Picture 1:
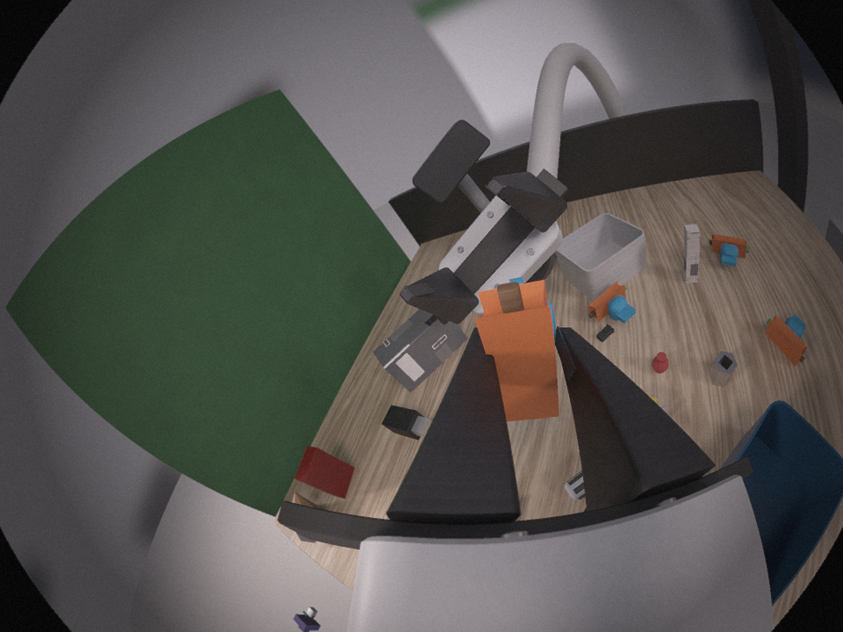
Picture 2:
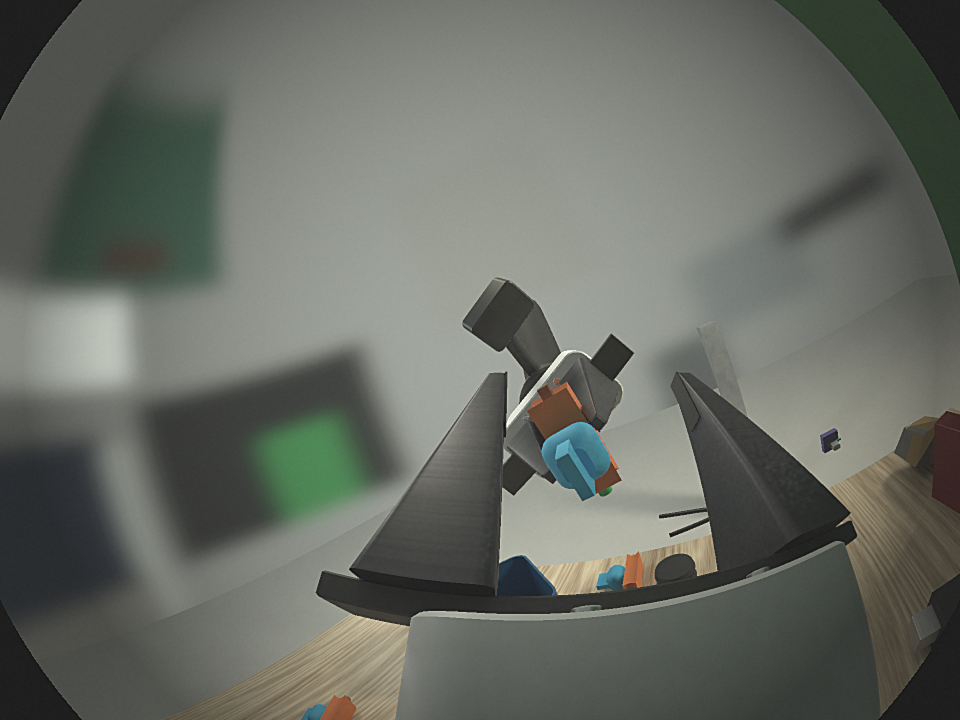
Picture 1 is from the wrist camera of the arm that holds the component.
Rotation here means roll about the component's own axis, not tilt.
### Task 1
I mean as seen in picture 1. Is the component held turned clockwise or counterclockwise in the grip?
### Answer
Counterclockwise
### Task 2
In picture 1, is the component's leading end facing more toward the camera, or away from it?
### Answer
Away
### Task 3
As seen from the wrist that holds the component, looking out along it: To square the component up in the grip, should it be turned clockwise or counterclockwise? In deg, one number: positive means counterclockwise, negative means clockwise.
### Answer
-19
